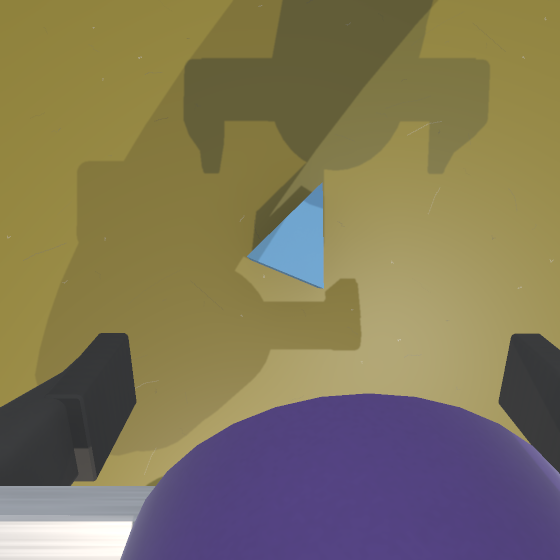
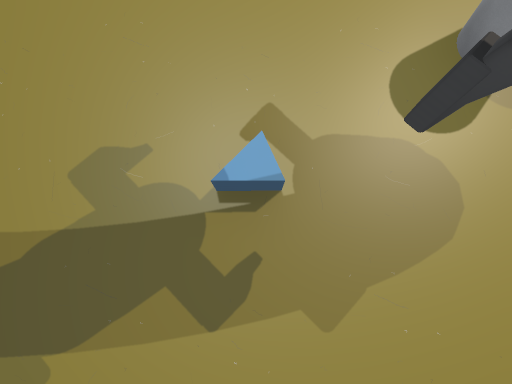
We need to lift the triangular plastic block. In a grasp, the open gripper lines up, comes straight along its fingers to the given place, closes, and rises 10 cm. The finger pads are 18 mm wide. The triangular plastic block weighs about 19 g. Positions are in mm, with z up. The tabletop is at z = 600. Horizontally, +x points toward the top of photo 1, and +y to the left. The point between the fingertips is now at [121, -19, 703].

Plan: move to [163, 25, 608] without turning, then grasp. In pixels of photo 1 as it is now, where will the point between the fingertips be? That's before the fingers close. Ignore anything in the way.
[209, 240]

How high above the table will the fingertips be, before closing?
8 mm

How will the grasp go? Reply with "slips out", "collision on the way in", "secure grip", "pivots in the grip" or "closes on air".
collision on the way in

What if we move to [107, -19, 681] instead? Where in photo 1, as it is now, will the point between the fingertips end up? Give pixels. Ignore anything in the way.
[311, 398]

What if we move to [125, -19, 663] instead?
[308, 334]

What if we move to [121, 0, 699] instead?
[246, 366]

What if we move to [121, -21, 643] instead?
[309, 339]
